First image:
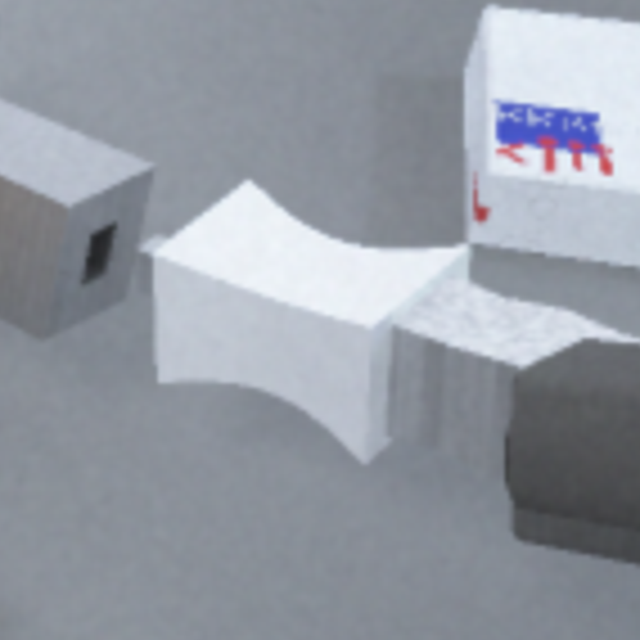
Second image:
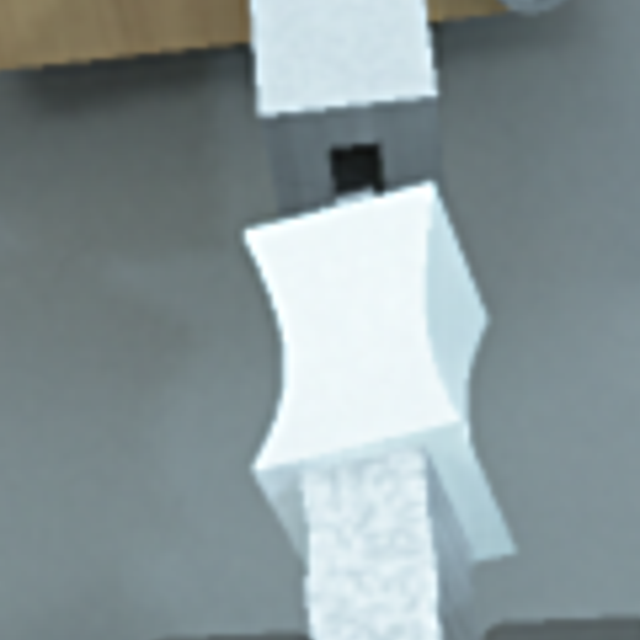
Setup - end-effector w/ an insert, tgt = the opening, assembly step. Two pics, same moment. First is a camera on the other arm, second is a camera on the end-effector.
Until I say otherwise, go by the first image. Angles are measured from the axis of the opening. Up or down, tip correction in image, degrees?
Up 5°

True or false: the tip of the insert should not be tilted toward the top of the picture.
False

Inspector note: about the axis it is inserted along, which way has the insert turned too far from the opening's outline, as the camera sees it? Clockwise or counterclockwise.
counterclockwise

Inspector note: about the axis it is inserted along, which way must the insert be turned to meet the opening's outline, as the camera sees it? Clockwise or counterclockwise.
clockwise

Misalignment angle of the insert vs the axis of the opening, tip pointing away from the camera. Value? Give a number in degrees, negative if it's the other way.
+4

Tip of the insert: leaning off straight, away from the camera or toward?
Away
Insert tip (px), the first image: [146, 263]
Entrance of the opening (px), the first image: [99, 254]
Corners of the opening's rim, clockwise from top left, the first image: [92, 234], [115, 223], [105, 273], [82, 284]
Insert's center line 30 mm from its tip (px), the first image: [470, 374]
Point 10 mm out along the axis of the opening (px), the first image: [192, 298]
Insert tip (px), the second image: [363, 214]
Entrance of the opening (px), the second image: [357, 171]
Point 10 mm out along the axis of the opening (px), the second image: [369, 286]
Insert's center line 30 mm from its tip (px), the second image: [393, 571]
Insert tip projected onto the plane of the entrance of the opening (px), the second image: [358, 160]
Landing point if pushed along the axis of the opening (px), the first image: [102, 242]
